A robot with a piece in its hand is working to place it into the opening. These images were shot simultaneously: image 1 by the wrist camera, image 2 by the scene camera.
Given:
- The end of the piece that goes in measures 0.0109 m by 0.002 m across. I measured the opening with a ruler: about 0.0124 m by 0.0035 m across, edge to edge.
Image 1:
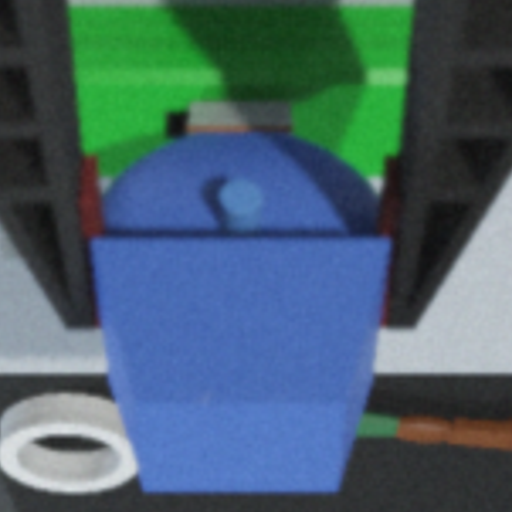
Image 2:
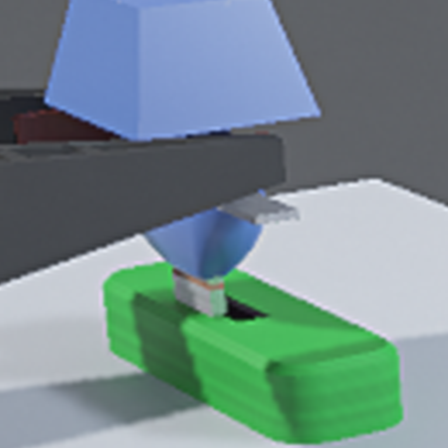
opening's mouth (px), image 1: (227, 124)
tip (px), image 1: (240, 106)
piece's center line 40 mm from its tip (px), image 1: (240, 434)
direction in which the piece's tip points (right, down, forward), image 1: [0.00, -0.84, 0.54]
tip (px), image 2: (200, 306)
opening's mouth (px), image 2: (230, 307)
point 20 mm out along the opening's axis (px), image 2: (217, 159)
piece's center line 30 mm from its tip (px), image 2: (178, 80)
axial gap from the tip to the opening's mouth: 1 mm
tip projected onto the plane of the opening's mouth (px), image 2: (200, 310)
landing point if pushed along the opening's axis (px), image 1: (240, 102)

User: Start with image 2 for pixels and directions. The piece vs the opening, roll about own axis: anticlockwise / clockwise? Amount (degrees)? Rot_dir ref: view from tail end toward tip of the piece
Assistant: 0°

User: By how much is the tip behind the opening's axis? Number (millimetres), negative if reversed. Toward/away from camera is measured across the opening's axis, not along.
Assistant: 0

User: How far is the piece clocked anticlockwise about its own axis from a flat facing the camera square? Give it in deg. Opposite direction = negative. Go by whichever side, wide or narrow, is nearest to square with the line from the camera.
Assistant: 25

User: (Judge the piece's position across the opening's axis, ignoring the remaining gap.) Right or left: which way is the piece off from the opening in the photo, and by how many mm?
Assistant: Left, 4 mm

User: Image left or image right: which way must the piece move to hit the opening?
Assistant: Image right
